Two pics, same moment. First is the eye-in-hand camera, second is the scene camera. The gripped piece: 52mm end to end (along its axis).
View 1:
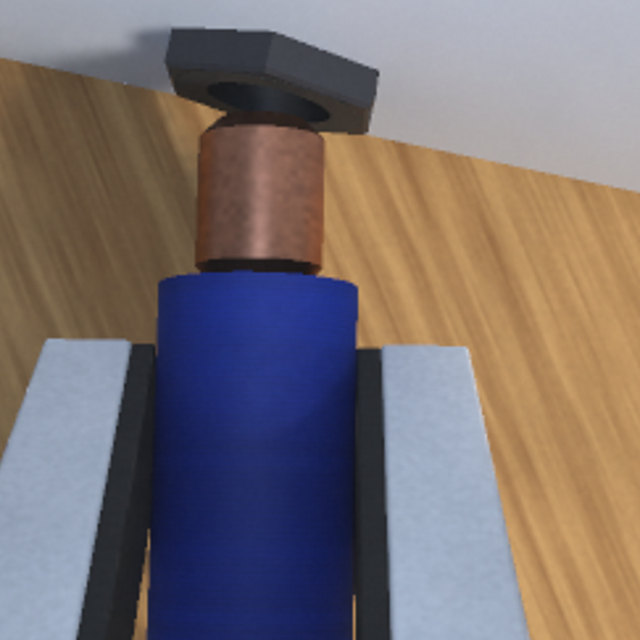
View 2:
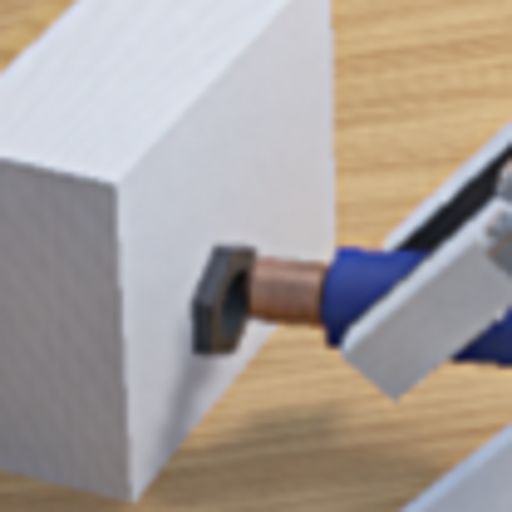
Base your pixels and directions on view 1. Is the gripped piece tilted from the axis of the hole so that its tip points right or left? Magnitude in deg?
left, 11°
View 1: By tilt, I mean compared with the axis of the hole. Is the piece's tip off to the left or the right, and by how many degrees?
The left, 11°
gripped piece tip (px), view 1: (262, 121)
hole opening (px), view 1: (268, 102)
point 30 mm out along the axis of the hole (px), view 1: (191, 444)
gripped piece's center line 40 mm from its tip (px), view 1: (250, 607)
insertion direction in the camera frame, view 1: [0.21, -0.97, 0.16]
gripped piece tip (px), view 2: (249, 288)
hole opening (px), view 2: (235, 302)
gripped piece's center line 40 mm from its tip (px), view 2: (496, 314)
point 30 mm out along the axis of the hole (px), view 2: (407, 342)
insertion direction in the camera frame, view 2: [-0.94, -0.17, 0.31]
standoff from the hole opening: 3 mm
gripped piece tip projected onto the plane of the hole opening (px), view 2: (234, 284)
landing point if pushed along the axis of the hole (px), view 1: (268, 93)
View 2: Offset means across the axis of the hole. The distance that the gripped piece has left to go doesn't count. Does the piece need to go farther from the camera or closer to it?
Farther from the camera, by 2 mm.
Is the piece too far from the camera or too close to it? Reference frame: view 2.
Too close to the camera, by 2 mm.
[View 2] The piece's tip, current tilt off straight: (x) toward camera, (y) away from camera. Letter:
x
